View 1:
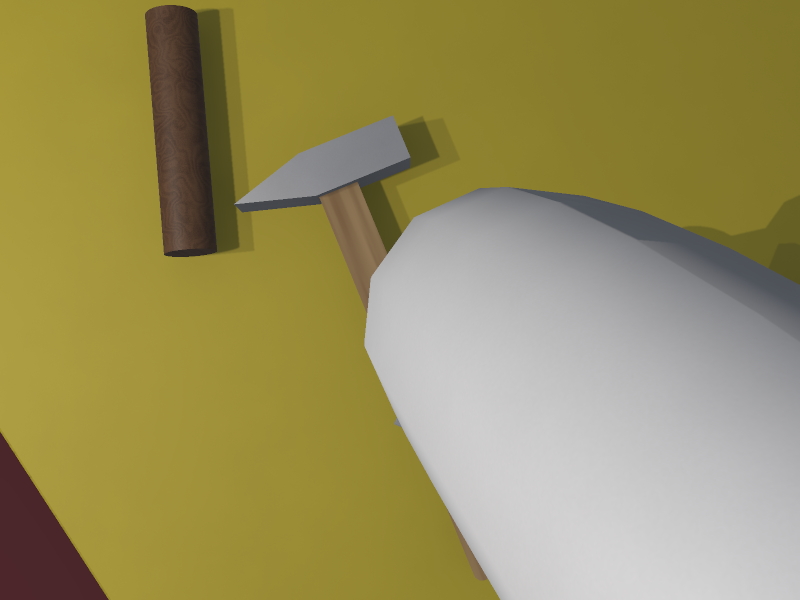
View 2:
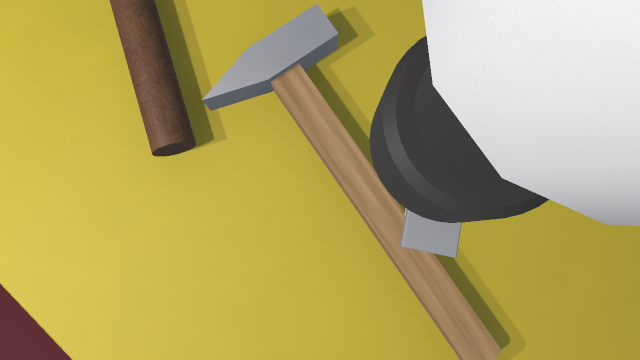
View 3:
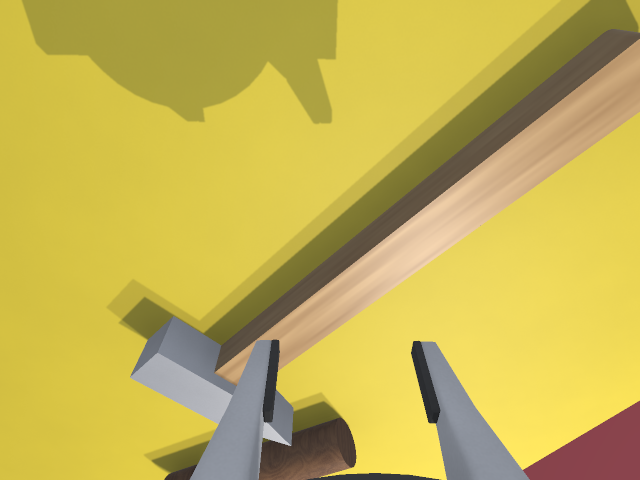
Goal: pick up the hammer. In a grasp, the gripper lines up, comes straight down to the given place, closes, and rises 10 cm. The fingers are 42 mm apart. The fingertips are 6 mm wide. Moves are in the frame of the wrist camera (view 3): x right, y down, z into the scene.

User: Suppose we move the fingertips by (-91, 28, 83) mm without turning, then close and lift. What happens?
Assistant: It slips out as the fingers close.
